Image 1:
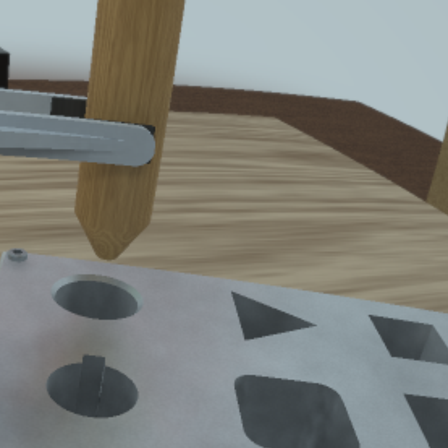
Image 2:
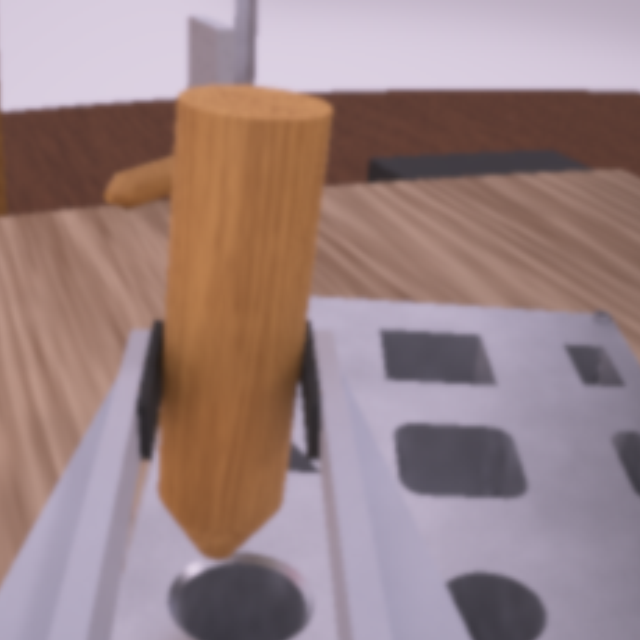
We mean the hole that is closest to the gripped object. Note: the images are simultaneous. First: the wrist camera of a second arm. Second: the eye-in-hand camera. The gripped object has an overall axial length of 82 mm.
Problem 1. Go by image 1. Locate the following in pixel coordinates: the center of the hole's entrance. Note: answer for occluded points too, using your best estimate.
(97, 295)

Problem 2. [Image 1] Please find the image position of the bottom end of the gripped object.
(106, 254)

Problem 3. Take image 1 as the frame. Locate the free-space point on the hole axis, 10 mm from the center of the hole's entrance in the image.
(101, 265)

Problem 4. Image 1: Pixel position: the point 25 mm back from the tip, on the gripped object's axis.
(117, 177)

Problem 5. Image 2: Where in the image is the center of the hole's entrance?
(241, 599)

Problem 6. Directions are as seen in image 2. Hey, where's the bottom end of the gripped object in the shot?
(215, 548)

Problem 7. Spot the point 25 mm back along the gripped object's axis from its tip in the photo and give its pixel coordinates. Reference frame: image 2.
(225, 436)

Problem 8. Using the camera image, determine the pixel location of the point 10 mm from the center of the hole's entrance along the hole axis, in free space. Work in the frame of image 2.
(242, 560)

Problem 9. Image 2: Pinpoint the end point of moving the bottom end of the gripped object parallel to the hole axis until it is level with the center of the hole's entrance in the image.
(215, 593)

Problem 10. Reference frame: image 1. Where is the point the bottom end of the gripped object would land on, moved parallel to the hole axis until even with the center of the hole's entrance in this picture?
(101, 288)

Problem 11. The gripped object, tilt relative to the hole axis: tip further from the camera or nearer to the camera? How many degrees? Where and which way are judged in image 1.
3° further

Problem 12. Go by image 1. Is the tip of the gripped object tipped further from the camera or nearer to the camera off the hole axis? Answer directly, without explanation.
further

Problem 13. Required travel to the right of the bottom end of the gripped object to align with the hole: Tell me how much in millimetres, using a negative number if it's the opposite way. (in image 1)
-1.1

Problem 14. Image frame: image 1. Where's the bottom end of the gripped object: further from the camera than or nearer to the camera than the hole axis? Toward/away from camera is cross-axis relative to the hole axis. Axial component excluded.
further
